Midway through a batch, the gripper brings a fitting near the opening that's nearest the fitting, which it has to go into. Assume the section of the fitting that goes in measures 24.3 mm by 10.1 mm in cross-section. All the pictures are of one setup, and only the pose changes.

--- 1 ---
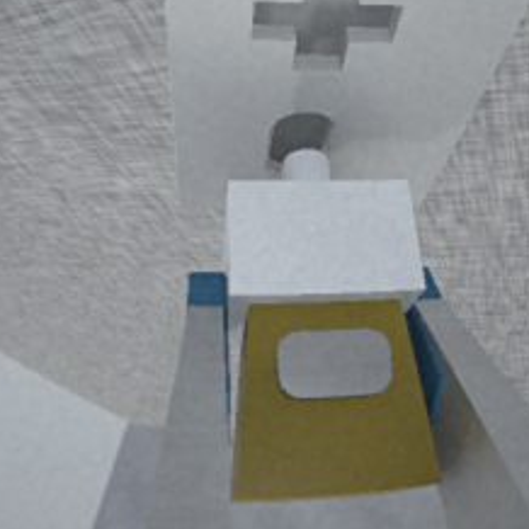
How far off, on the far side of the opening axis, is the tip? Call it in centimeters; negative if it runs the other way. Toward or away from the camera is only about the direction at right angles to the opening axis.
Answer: 0.00
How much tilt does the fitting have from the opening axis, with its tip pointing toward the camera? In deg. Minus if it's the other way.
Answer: 0.0
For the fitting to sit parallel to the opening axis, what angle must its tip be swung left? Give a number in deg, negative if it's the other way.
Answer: 0.0
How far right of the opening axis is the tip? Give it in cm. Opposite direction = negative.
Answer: 0.00

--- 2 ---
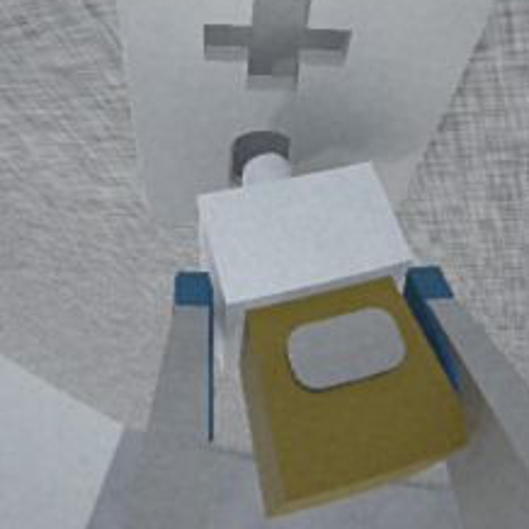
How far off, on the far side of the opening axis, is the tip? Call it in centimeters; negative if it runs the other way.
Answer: -0.33
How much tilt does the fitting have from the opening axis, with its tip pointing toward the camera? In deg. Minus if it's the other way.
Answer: -2.7
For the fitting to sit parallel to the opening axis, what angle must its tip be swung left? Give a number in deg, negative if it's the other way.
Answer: -15.1
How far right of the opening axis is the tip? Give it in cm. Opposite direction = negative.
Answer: 0.04

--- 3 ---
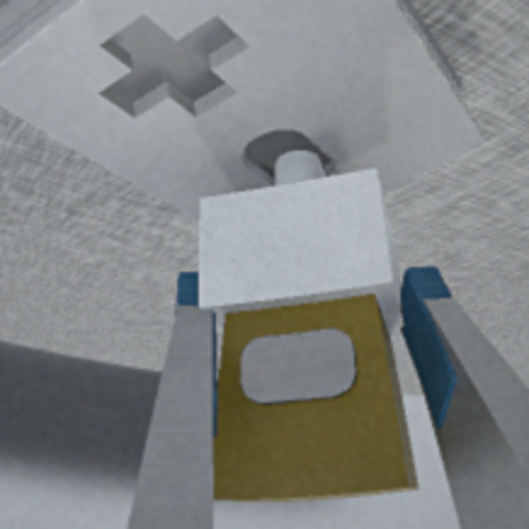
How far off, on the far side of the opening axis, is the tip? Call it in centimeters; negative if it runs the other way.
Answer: 0.43
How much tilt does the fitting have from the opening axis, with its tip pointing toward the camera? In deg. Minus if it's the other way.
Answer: 1.9
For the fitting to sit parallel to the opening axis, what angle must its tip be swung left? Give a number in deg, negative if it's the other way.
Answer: 9.2
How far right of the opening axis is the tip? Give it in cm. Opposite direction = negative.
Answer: 0.18
